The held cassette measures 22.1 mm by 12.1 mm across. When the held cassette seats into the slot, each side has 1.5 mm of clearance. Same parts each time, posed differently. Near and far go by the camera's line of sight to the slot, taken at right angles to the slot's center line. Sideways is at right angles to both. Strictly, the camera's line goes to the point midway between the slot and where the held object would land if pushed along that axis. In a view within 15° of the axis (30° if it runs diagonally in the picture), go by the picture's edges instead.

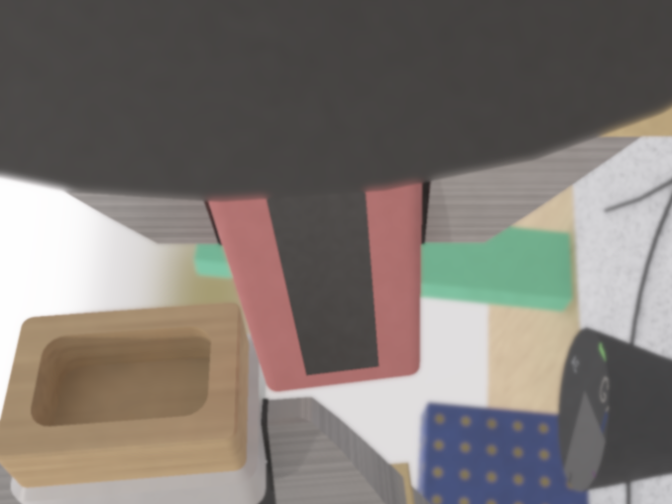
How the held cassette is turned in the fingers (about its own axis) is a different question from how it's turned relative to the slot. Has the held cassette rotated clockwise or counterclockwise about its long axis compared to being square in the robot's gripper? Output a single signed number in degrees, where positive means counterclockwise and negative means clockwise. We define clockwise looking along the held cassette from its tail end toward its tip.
6
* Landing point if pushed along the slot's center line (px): [342, 361]

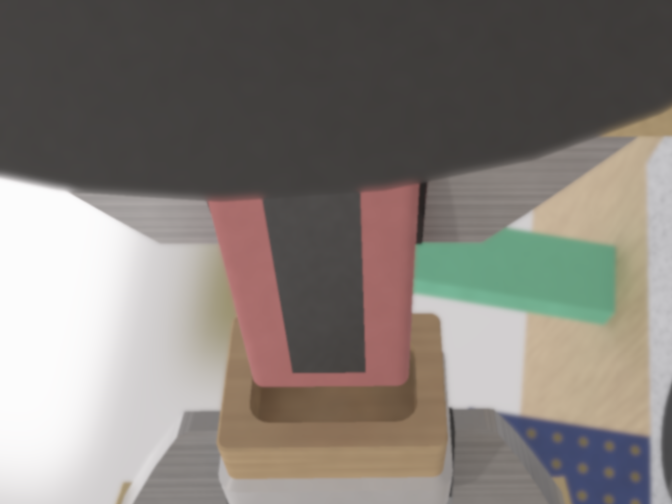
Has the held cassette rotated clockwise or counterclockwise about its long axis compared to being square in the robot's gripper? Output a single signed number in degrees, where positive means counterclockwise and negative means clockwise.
0
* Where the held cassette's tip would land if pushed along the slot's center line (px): [334, 376]

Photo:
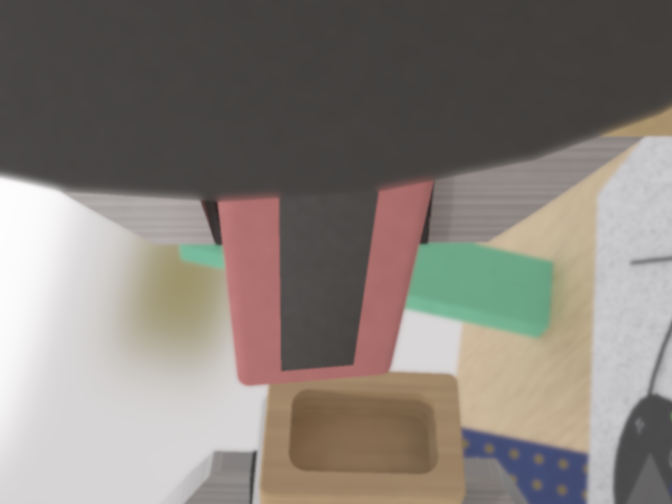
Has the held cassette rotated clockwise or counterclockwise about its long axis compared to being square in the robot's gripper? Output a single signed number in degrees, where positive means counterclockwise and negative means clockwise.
8
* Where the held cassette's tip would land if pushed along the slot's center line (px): [308, 419]

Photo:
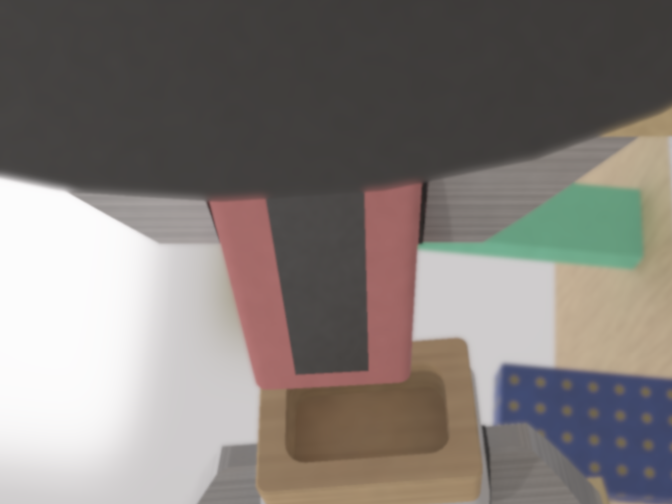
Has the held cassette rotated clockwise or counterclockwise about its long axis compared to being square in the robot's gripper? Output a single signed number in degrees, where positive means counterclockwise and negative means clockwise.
3
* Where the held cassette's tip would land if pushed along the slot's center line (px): [341, 386]

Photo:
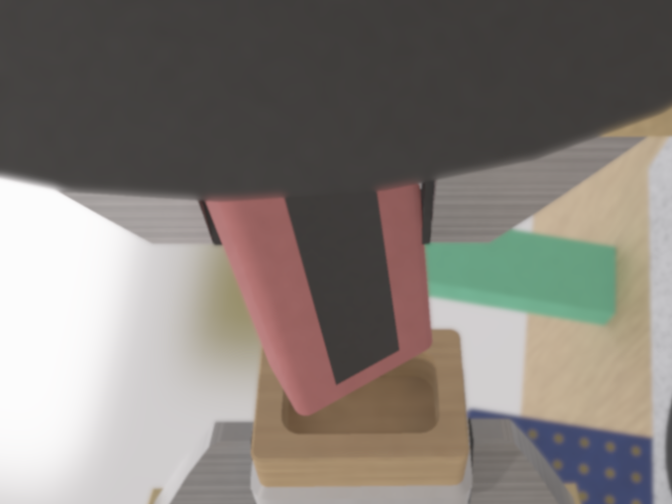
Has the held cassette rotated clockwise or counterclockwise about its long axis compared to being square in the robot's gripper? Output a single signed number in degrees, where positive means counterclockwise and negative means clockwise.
30
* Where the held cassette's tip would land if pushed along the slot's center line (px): [354, 401]

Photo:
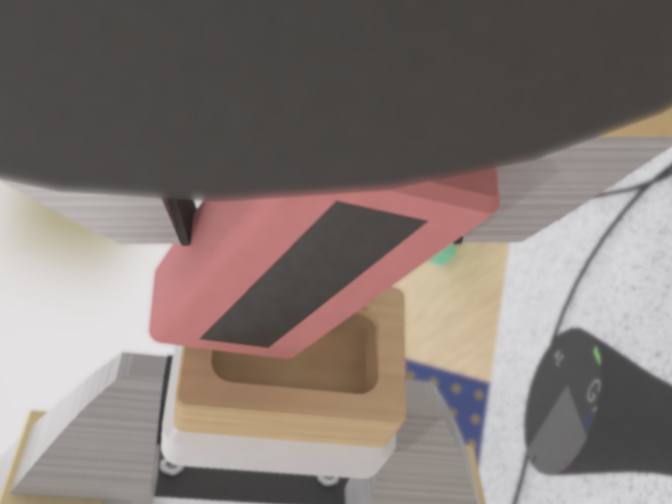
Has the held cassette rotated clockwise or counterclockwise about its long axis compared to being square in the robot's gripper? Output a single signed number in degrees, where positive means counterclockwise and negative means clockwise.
1
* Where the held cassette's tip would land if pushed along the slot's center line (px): [223, 323]

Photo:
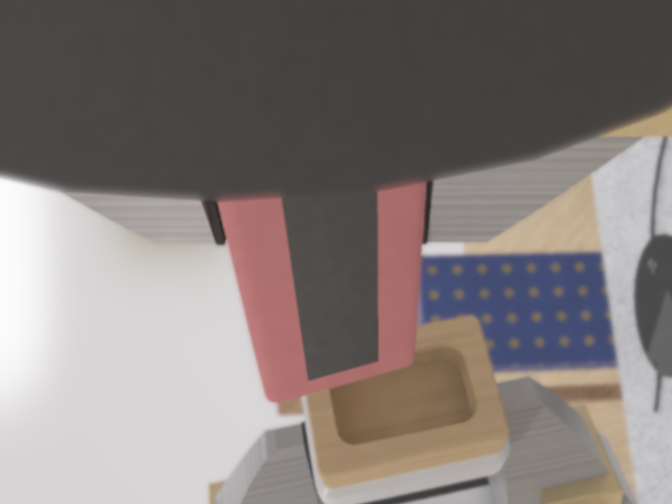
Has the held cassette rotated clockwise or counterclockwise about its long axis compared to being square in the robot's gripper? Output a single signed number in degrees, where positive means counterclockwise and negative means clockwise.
17
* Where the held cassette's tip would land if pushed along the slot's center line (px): [344, 405]

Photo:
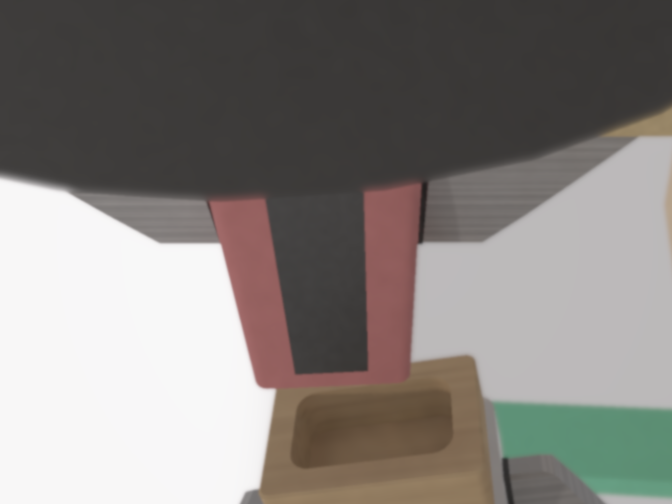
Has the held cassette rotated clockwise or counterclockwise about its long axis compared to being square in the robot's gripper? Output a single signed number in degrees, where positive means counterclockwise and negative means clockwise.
3
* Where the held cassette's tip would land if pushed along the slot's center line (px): [354, 415]
